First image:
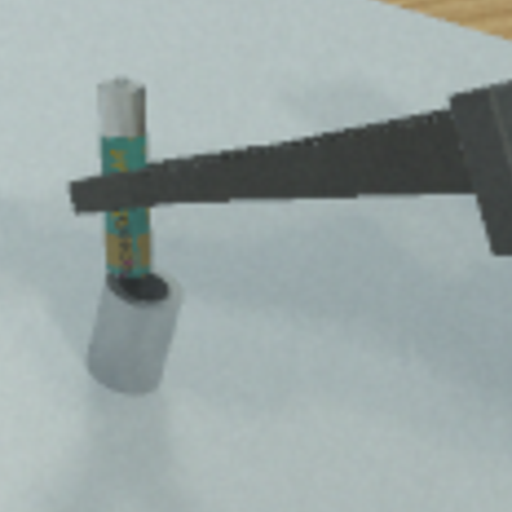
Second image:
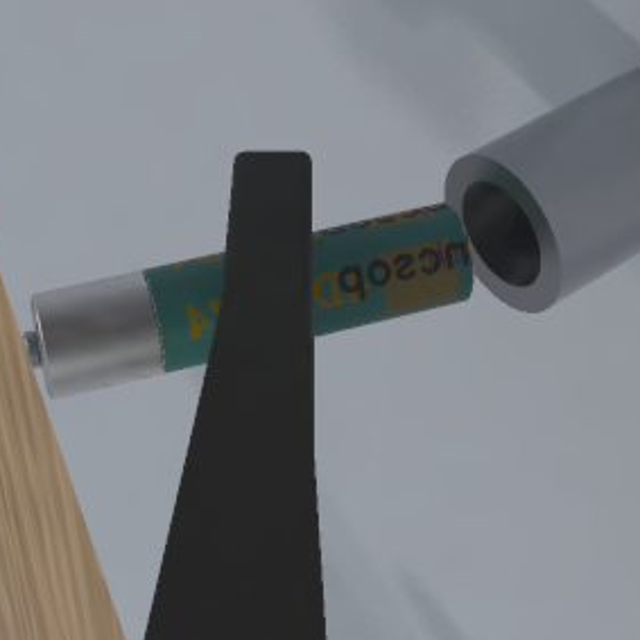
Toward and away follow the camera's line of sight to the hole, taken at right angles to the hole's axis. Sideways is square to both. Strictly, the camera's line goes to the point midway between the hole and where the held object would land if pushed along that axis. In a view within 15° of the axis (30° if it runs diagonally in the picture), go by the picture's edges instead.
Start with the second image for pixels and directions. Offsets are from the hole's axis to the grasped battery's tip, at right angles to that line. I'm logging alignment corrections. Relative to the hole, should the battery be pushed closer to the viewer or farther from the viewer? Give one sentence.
It should be pushed closer to the viewer.
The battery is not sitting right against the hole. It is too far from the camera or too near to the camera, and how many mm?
Too far from the camera, by 3.9 mm.
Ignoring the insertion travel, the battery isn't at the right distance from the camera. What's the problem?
It's too far from the camera.
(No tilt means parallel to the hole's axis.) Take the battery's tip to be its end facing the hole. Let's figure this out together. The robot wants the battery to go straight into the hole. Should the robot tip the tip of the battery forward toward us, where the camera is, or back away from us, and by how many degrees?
Back away from us, 13 degrees.
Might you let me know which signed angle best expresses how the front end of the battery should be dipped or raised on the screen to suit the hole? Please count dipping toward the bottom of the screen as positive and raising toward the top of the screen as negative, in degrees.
-15°
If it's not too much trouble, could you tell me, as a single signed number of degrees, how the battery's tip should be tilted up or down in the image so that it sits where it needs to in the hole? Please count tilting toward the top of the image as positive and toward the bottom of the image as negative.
+15°
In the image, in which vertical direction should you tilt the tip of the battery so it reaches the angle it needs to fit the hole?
Up
